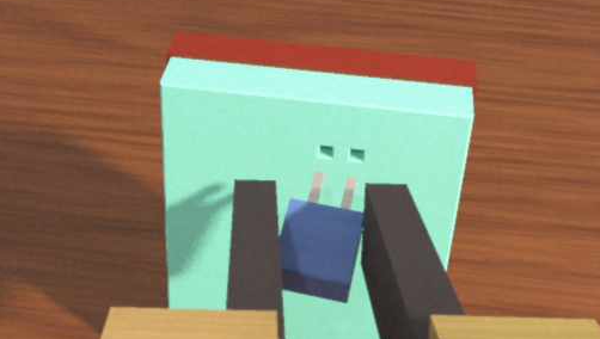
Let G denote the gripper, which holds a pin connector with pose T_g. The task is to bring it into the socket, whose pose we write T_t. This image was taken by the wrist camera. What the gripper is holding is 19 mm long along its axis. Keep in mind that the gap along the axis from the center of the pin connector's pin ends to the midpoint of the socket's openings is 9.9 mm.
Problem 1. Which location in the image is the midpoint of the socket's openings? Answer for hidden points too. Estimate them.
[340, 153]

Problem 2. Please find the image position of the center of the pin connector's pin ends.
[335, 177]

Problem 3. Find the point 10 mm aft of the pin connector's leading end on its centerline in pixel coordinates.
[322, 231]

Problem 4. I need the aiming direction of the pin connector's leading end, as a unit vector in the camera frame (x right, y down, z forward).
[0.24, -0.73, 0.64]

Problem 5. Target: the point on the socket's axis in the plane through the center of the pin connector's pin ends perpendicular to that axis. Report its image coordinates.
[335, 191]

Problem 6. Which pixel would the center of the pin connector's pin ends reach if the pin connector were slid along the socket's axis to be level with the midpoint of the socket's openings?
[340, 139]

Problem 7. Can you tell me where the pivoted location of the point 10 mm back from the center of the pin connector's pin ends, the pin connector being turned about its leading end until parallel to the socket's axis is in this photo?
[330, 219]

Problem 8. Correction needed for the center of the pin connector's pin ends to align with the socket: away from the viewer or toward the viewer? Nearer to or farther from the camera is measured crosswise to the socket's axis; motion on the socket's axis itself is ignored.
Away

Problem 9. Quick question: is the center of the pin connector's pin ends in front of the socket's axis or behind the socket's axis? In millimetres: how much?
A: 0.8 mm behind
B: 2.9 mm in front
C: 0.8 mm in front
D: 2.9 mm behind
B

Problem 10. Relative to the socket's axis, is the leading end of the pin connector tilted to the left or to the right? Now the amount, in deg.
Right, 5°

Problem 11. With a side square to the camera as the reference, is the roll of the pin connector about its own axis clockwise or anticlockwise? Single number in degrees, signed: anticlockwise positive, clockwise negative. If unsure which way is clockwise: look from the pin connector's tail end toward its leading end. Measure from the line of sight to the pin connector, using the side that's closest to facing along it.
6

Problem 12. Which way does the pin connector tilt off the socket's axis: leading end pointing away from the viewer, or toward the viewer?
Toward
